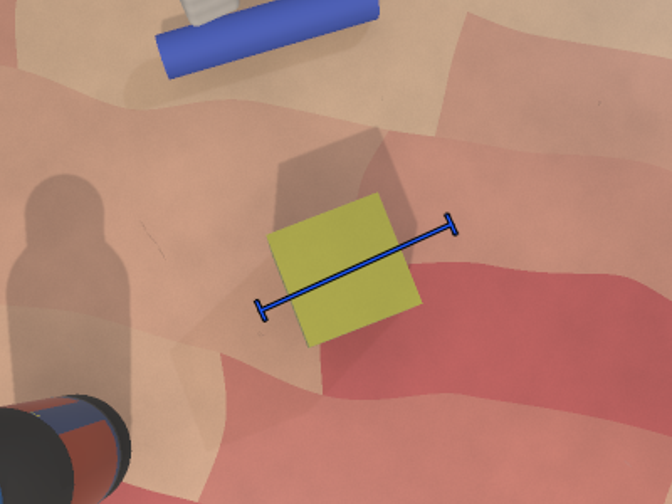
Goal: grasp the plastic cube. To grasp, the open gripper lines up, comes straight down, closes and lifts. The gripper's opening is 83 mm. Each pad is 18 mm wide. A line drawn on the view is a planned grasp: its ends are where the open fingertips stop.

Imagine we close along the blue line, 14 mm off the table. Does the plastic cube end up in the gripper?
Yes
